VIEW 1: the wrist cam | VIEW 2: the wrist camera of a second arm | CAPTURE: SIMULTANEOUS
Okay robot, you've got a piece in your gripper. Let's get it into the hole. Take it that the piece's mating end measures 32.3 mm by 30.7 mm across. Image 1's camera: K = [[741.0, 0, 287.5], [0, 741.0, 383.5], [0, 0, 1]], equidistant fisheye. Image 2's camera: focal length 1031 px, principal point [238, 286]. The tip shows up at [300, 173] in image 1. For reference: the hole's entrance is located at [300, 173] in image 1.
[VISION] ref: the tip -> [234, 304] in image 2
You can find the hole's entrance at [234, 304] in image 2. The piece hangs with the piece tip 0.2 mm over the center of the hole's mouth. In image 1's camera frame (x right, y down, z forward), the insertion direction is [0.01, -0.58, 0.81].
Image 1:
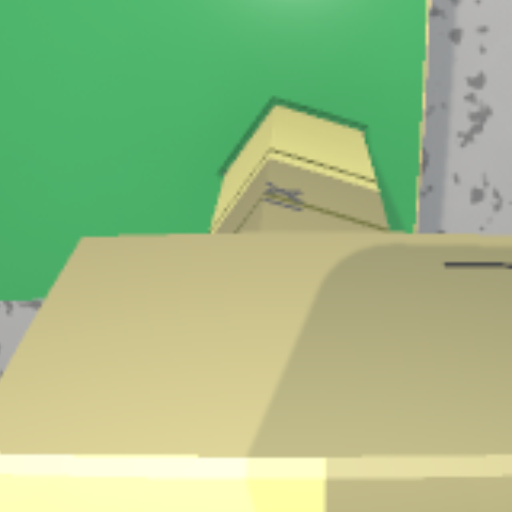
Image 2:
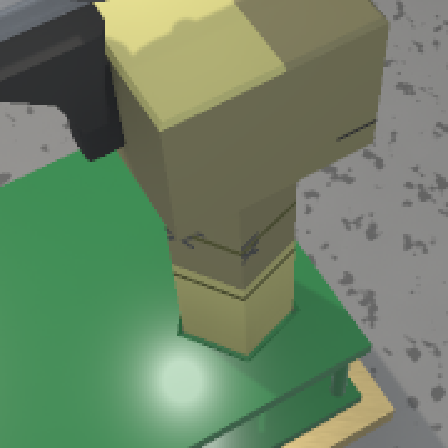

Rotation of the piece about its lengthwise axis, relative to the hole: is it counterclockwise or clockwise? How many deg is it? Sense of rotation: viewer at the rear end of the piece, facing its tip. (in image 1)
0°
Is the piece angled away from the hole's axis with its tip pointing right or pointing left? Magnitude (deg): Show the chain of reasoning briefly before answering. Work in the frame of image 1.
Tip at [300, 173]
50 mm back along its center line: [300, 273]
If it were straight, that would be at [301, 273]
The difference has a component of 1.2 px left
At about 6.05 px/mm, that's 1.2 / 6.05 = 0.2 mm
Its rear end leans asin(0.2 / 50) = 0° that way
Answer: 0°
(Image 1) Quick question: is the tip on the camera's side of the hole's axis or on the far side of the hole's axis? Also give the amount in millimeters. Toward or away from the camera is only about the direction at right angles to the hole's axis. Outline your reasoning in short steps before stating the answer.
Image 1: tip at [300, 173], hole at [300, 173]
Image 2: tip at [234, 304], hole at [234, 304]
Let g be the gap along the axis, d the offset away from image 1's camera, and s the offset to the right in image 1
s ≈ 0.0 mm
In image 1 it looks 0.0 mm out along the axis: 0.33 g + 0.94 d = 0.0
In image 2 it looks 0.2 mm out along the axis: 0.48 g - 0.78 d + 0.41 s = 0.2
Solving: g = 0.3 mm, d = -0.1 mm
Answer: camera's side, 0.1 mm
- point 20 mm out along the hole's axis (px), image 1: [300, 206]
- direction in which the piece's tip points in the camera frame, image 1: [0.01, -0.58, 0.81]
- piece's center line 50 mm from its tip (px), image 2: [227, 208]
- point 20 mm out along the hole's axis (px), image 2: [232, 270]
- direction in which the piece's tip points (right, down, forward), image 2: [0.03, 0.49, 0.87]
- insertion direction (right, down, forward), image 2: [0.03, 0.49, 0.87]
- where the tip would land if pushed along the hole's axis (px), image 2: [234, 304]
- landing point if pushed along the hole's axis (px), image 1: [300, 173]
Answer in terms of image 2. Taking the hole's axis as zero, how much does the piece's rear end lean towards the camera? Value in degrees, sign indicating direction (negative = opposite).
0
